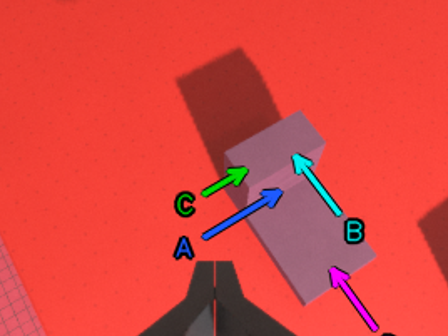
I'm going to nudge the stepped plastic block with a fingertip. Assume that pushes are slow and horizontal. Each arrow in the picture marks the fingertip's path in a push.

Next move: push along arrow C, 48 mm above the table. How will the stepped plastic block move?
It slides, and turns clockwise by about 10° (seen from above).
